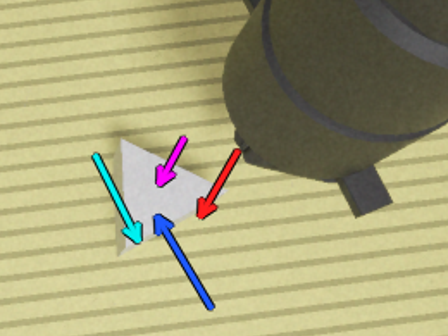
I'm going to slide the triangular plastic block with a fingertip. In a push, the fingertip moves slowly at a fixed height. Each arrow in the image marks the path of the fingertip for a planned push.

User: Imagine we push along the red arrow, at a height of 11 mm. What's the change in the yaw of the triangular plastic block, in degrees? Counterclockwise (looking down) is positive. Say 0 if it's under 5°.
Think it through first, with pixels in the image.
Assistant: The push goes from (237, 151) to (200, 215).
In the image, it goes mostly down.
The center of mass is at (151, 199). Projected to the push's height, it's at (149, 203).
The push's line passes right of the center of mass.
Pushing down, right of the center of mass, turns it clockwise.
Answer: -28
